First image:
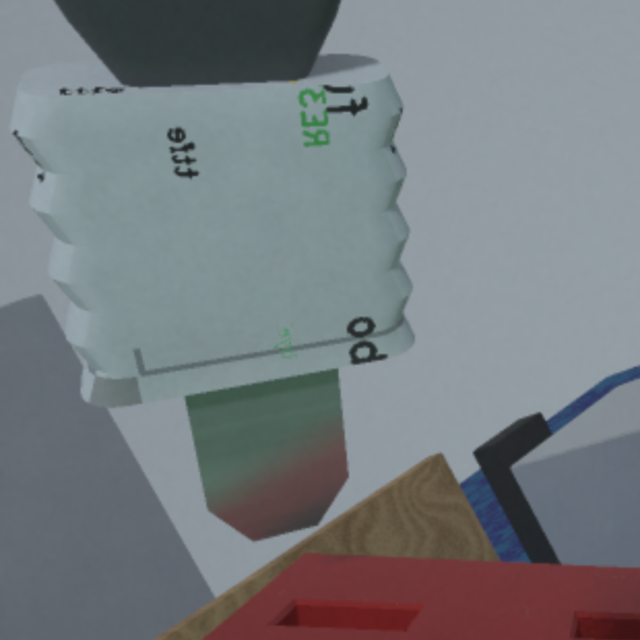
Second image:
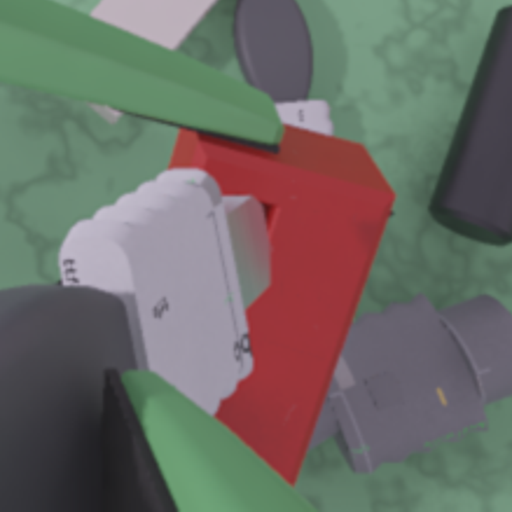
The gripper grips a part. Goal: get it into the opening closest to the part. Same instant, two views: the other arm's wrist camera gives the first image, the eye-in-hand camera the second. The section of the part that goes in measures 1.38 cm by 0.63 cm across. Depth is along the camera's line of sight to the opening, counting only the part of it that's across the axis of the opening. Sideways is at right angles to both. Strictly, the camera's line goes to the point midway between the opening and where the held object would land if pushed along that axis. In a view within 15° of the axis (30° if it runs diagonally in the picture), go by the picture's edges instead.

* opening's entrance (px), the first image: [348, 614]
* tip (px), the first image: [284, 524]
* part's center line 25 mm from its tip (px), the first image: [255, 333]
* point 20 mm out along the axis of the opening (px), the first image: [356, 438]
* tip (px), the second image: [257, 226]
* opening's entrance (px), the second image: [245, 239]
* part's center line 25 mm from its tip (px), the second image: [195, 279]
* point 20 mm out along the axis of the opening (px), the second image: [261, 299]
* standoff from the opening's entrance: 10.3 mm
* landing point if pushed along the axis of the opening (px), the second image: [249, 200]
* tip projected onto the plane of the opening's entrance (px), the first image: [280, 616]

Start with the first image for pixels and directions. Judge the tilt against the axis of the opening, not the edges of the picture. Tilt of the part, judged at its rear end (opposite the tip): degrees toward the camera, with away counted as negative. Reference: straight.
27°

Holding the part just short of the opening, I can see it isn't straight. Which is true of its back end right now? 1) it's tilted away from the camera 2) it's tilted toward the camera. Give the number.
2

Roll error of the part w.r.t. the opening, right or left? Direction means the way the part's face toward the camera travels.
right

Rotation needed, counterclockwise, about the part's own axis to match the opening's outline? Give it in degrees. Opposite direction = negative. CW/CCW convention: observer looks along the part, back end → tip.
-28

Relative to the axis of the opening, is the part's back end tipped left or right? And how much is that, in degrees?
left, 7 degrees

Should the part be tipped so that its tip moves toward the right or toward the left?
Its tip should move toward the left.

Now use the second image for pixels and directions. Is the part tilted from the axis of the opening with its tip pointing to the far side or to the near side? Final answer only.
far side

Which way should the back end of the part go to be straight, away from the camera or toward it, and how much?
Away from the camera, 13 degrees.

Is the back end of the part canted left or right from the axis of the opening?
left
